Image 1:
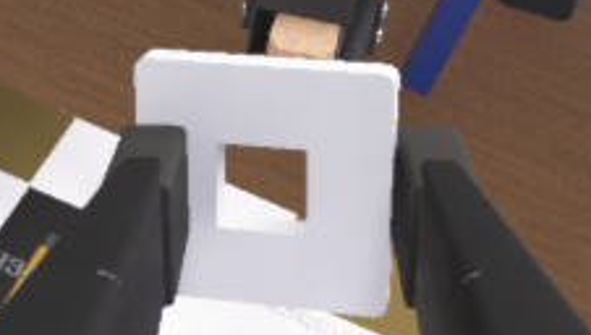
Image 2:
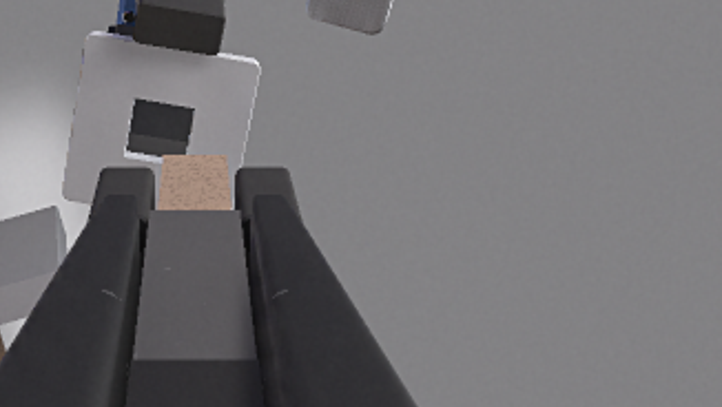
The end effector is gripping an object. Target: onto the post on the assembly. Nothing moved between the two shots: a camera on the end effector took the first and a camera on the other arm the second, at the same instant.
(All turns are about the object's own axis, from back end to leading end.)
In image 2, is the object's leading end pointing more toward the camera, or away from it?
Toward
